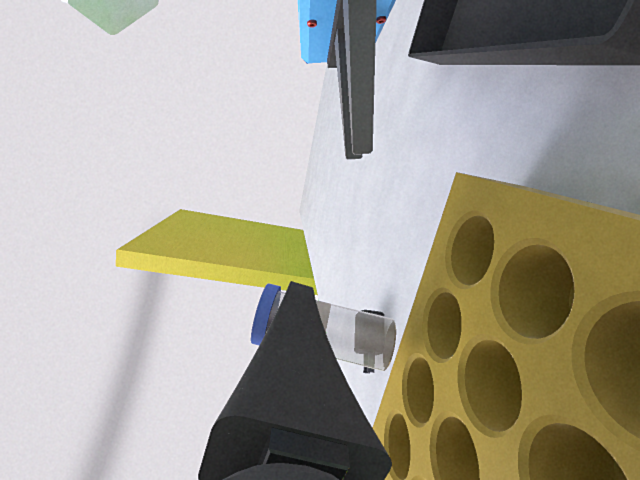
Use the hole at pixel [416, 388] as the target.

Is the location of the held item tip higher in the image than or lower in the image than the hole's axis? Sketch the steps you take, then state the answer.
Leading end at [389, 344], hole at [416, 388]
Gap along the axis ≈ 12.2 mm
Pushed straight in, it lands at [409, 347]
Its miss has a component of 40.4 px toward the top of the picture
Scale that way ≈ 1.97 px/mm
Offset = 40.4 / 1.97 = 20.5 mm
Answer: Higher
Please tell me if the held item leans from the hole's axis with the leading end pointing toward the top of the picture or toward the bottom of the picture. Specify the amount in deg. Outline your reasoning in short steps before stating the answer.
Leading end at [389, 344]
50 mm back along its center line: [302, 323]
If it were straight, that would be at [301, 333]
The difference has a component of 11.7 px toward the top of the picture
At about 1.88 px/mm, that's 11.7 / 1.88 = 6.2 mm
Its rear end leans asin(6.2 / 50) = 7° that way, so its leading end points toward the bottom of the picture
Answer: 7° down
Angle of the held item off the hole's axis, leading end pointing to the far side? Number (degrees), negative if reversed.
-9
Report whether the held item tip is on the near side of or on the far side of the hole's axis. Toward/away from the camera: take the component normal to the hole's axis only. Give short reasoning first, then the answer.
Leading end at [389, 344], hole at [416, 388]
Gap along the axis ≈ 12.2 mm
Pushed straight in, it lands at [409, 347]
Its miss has a component of 7.2 px to the far side
Scale that way ≈ 0.85 px/mm
Offset = 7.2 / 0.85 = 8.5 mm
Answer: Far side
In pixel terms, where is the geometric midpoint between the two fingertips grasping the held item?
[292, 310]
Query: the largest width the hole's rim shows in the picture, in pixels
66
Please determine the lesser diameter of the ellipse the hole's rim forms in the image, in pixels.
28
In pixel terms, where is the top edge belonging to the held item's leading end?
[393, 321]
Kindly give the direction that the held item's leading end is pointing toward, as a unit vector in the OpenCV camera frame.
[0.97, 0.23, -0.05]
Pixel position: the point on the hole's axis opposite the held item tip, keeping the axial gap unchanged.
[394, 386]
